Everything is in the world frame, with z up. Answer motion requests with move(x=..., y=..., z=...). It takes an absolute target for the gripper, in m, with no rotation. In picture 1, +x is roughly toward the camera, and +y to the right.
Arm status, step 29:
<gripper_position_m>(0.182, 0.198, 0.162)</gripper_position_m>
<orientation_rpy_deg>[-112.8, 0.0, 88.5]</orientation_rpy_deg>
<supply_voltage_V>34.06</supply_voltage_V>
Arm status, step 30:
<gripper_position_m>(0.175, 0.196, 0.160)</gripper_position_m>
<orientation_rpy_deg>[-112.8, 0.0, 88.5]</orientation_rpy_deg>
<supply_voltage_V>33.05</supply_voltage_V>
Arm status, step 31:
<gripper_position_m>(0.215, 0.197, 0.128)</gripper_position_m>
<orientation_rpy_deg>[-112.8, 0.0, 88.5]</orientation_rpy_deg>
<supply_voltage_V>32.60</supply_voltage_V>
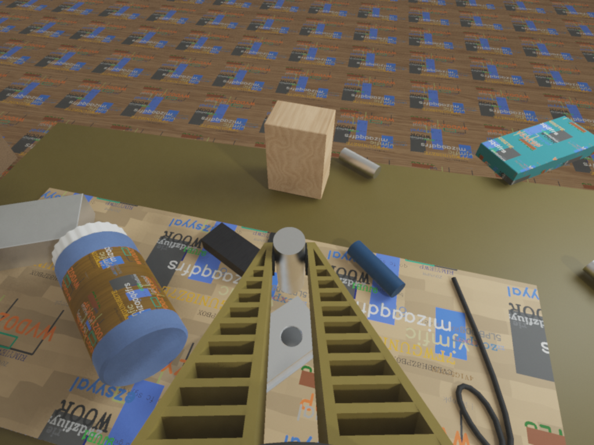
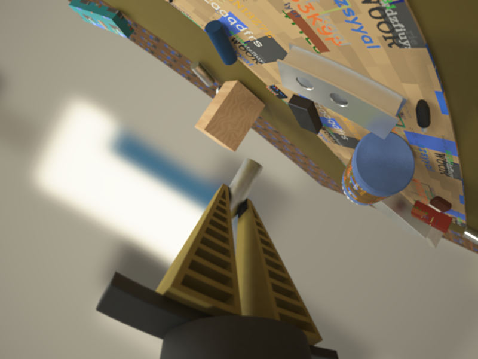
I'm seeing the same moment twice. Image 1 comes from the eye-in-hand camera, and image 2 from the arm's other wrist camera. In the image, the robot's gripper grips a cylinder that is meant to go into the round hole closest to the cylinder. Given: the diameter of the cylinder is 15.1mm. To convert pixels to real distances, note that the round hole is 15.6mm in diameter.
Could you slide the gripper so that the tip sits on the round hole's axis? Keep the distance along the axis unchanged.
move(x=0.215, y=0.197, z=0.128)

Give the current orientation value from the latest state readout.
[-112.8, 0.0, 88.5]

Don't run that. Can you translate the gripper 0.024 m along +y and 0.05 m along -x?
move(x=0.165, y=0.221, z=0.128)
